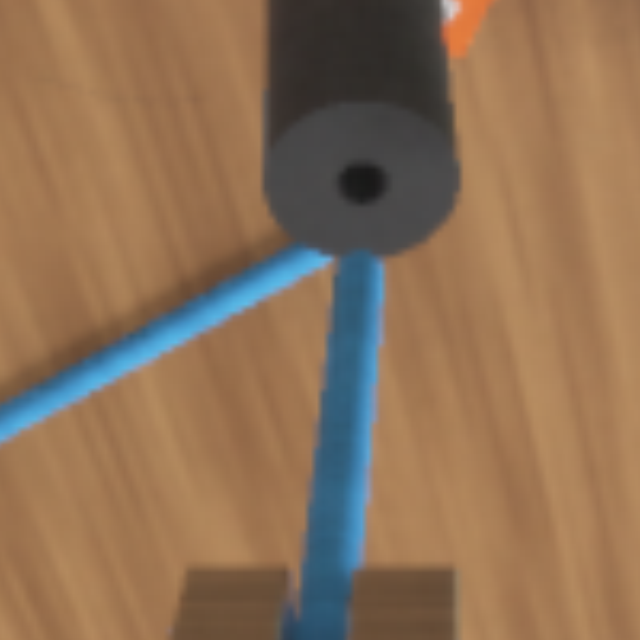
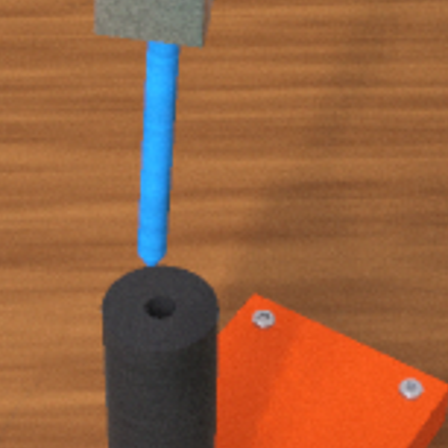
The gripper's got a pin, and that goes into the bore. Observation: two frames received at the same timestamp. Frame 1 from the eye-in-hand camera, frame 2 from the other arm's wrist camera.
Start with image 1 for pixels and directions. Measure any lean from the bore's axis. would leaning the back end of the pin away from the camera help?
yes

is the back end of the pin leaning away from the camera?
no

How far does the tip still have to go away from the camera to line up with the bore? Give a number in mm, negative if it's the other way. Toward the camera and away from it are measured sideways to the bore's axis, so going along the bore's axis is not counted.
-1.3

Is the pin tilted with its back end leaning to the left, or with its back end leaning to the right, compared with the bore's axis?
Left
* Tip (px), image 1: (361, 255)
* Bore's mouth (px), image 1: (362, 183)
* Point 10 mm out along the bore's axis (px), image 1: (365, 254)
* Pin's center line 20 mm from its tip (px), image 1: (346, 407)
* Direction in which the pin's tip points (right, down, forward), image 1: [0.00, -0.56, 0.83]
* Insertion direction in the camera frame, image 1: [-0.08, -0.59, 0.80]
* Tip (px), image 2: (151, 264)
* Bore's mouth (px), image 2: (160, 307)
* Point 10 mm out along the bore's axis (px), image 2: (159, 259)
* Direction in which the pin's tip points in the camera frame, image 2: [-0.06, 0.78, 0.63]
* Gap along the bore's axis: 8.5 mm
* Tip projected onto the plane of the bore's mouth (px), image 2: (151, 304)
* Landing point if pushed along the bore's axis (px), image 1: (358, 195)
